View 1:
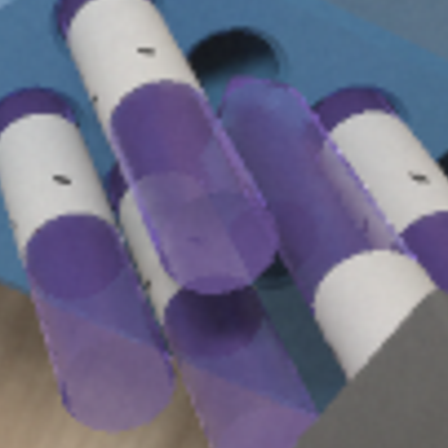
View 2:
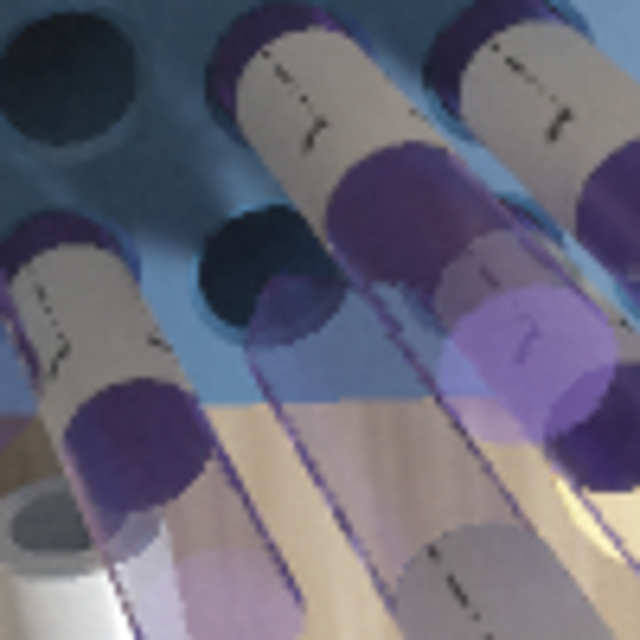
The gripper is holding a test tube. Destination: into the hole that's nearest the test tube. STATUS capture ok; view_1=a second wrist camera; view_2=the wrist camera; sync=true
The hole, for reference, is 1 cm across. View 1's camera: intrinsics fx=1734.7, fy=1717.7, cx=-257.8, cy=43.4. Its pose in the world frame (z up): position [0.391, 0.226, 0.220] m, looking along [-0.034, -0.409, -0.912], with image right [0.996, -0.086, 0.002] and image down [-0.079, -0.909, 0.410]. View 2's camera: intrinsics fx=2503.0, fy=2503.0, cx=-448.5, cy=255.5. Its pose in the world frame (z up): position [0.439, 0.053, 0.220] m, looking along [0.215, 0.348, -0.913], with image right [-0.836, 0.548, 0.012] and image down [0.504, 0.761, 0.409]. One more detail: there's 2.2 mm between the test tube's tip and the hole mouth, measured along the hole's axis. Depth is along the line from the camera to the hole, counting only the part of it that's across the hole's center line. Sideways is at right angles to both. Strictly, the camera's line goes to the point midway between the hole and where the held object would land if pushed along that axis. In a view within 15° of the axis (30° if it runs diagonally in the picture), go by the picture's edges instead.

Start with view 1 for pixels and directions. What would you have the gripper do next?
It's lined up and straight, so push it straight in.
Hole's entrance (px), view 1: (233, 78)
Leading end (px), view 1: (238, 86)
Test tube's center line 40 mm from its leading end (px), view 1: (369, 295)
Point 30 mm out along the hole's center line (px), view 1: (321, 221)
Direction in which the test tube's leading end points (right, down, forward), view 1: [-0.01, -0.41, 0.91]
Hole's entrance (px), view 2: (271, 274)
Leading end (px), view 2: (280, 288)
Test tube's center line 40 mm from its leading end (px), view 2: (472, 587)
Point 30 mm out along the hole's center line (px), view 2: (406, 479)
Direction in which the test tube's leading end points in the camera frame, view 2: [-0.01, -0.41, 0.91]
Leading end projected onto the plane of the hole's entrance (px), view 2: (271, 275)
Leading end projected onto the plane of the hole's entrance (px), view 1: (233, 77)
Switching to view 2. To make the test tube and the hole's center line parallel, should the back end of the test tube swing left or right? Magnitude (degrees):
0 degrees
